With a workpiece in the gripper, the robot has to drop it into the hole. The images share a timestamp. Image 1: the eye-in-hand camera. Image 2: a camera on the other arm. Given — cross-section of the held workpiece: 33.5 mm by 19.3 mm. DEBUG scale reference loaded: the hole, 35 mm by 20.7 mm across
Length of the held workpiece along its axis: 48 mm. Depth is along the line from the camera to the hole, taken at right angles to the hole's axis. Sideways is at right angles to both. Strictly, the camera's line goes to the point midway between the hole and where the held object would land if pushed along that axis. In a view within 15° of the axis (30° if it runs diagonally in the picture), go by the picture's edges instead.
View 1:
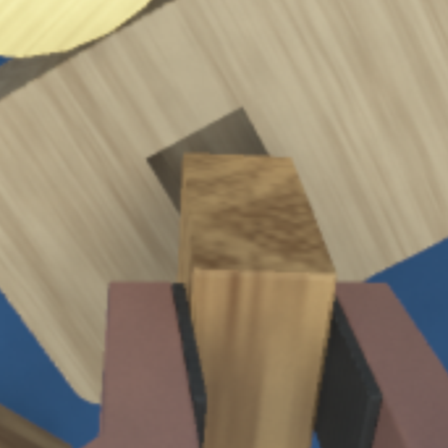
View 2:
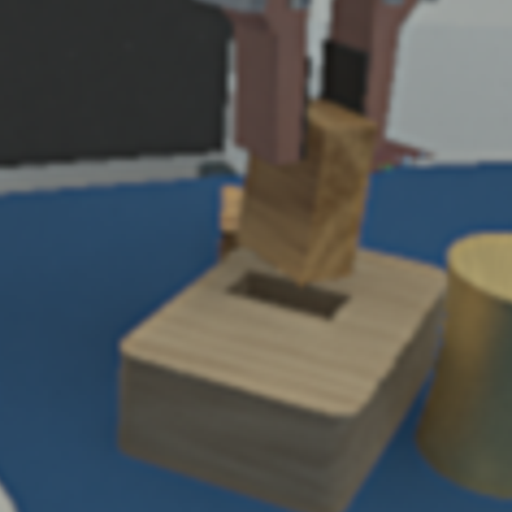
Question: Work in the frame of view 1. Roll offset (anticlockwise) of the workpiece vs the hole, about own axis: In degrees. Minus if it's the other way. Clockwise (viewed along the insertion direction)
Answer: -31
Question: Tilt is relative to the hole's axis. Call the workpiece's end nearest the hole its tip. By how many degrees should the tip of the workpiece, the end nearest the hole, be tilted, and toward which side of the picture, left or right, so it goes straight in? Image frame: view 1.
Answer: 3° to the left
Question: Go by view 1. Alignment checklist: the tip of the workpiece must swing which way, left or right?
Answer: left
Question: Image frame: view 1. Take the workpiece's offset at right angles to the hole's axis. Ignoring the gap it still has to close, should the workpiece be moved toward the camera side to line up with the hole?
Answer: Yes
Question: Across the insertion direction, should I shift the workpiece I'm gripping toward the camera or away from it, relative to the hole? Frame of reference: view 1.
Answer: I should shift it toward the camera.
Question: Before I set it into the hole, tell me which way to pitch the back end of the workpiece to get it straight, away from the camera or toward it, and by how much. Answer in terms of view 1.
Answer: Away from the camera by 2°
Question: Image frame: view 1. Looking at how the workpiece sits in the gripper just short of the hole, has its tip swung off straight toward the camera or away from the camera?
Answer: Its tip has swung 2° away from the camera.
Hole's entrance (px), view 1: [236, 207]
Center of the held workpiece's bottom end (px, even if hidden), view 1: [231, 239]
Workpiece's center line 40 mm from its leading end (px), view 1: [250, 352]
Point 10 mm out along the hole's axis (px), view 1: [243, 228]
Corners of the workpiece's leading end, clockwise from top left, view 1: [186, 155], [286, 159], [271, 317], [179, 314]
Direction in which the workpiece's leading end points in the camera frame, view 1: [0.07, -0.50, 0.86]
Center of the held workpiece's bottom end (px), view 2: [292, 260]
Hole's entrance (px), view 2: [288, 294]
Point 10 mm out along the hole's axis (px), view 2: [291, 264]
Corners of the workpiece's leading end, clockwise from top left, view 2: [238, 244], [283, 238], [348, 277], [302, 284]
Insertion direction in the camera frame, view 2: [-0.03, 0.89, 0.45]
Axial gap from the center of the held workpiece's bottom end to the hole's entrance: 10 mm
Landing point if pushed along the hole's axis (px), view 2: [289, 290]
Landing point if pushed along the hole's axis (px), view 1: [224, 217]
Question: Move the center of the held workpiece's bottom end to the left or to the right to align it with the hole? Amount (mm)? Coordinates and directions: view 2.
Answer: 0 mm
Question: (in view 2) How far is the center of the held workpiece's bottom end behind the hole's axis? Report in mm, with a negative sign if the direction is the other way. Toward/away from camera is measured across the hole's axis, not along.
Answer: 3
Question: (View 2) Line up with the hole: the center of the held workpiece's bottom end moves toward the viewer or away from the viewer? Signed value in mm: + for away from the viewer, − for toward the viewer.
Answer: -3
